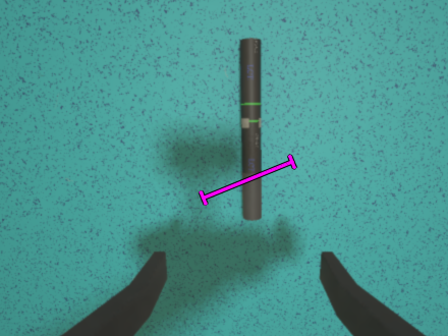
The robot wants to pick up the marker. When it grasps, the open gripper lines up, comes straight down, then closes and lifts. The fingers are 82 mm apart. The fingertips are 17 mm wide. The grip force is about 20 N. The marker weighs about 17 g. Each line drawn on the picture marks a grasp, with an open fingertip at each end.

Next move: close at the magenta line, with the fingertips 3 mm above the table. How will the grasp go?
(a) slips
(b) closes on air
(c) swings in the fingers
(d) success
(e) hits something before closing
d
